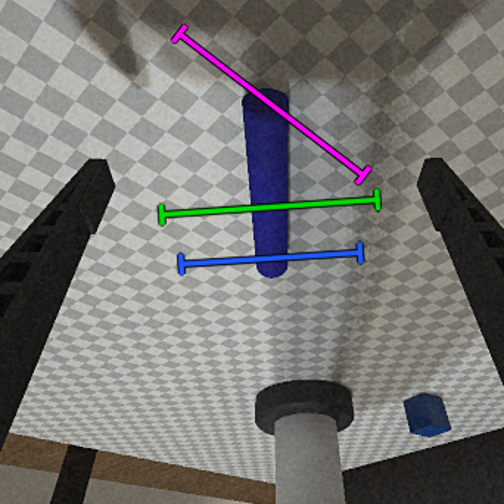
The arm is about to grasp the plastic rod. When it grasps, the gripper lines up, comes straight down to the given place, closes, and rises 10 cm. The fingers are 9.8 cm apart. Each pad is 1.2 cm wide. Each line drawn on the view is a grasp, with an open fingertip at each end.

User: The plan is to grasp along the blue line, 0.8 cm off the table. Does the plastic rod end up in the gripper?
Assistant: Yes.
